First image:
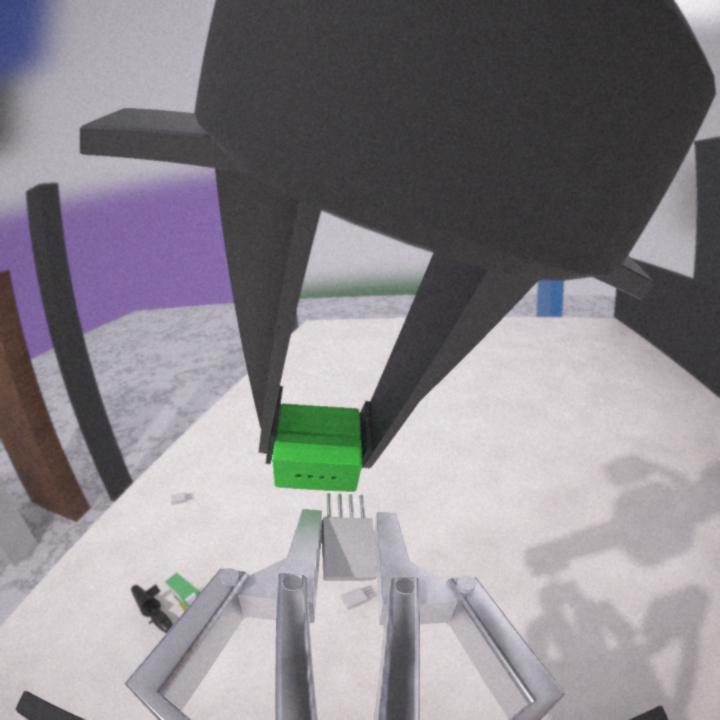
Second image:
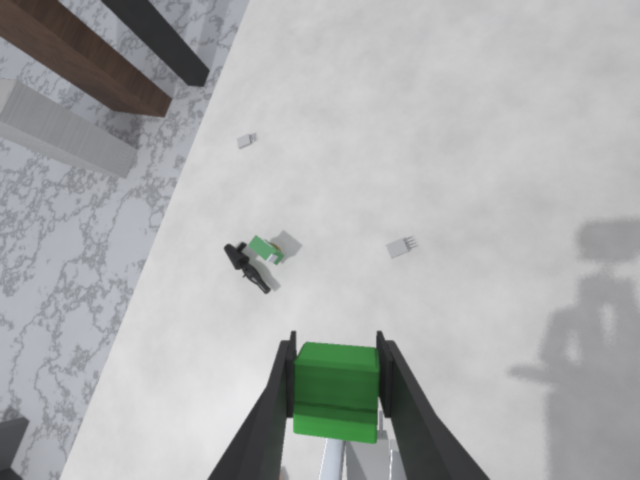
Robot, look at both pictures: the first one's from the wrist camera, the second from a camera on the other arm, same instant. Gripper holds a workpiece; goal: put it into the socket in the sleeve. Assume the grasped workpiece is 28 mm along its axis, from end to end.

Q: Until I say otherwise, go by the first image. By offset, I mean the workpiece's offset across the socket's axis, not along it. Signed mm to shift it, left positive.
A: 8.8 mm
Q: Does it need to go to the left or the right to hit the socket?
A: left
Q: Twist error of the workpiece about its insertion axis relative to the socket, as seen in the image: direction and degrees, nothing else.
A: clockwise 7°
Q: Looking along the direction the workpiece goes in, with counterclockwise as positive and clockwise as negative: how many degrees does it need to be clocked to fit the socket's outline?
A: 7°
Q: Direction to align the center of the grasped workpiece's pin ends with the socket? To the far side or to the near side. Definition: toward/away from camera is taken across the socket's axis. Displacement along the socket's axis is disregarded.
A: Near side
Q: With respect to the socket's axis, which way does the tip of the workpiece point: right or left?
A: Left
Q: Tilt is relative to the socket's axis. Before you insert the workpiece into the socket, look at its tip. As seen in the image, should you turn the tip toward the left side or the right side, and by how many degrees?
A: The right side, 3 degrees
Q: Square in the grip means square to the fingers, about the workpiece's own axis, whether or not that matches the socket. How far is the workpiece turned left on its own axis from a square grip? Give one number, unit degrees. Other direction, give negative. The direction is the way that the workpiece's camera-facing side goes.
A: -11
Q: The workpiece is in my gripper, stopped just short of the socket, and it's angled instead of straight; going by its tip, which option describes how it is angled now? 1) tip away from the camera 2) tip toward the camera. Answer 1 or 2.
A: 2
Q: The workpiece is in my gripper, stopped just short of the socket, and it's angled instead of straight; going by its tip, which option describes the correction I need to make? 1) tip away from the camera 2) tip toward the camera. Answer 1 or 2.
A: 1
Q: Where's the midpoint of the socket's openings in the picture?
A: (316, 477)
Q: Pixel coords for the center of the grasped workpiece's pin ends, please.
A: (345, 494)
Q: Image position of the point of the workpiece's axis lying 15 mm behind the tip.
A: (348, 538)
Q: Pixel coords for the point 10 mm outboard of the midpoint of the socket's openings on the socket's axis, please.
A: (315, 506)
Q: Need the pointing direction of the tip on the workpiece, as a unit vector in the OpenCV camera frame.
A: [-0.08, -0.68, 0.73]
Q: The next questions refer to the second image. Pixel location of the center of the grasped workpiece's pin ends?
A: (365, 412)
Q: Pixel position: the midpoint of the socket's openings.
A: (336, 423)
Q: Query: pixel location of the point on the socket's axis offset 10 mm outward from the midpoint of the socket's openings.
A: (335, 451)
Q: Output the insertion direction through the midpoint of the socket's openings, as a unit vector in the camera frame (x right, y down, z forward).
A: [0.02, -1.00, -0.09]
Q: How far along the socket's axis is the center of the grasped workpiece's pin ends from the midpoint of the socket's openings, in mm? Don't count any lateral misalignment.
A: 0.5 mm
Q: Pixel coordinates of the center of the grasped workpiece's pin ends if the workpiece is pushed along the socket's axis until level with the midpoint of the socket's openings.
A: (365, 410)
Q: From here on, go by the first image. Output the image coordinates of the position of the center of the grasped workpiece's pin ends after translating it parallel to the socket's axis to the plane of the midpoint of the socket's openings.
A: (344, 493)
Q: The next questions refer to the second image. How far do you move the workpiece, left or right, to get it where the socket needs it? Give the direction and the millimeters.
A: 9.6 mm left
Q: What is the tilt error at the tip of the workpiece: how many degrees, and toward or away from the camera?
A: 4° toward the camera
